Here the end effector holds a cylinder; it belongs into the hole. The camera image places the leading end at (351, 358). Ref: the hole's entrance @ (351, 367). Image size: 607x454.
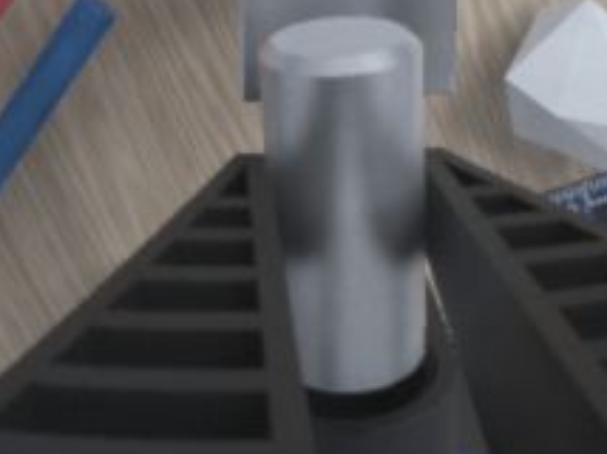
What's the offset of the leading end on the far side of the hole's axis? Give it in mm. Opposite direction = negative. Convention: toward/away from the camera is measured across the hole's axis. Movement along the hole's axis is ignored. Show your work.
Leading end at (351, 358), hole at (351, 367)
Gap along the axis ≈ 1.7 mm
Pushed straight in, it lands at (351, 367)
Its miss has a component of 0.3 px farther from the camera
Scale that way ≈ 3.73 px/mm
Offset = 0.3 / 3.73 = 0.1 mm
Answer: +0.1
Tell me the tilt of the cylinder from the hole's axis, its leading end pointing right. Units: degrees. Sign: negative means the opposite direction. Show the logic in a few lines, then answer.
Leading end at (351, 358)
50 mm back along its center line: (340, 57)
If it were straight, that would be at (342, 57)
The difference has a component of 2.1 px left
At about 7.46 px/mm, that's 2.1 / 7.46 = 0.3 mm
Its back end leans asin(0.3 / 50) = 0° that way
Answer: 0
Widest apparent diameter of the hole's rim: 148 px
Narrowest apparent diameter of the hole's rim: 83 px
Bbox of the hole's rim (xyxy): [277, 327, 425, 411]
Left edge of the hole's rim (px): (277, 369)
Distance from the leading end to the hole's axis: 0.1 mm
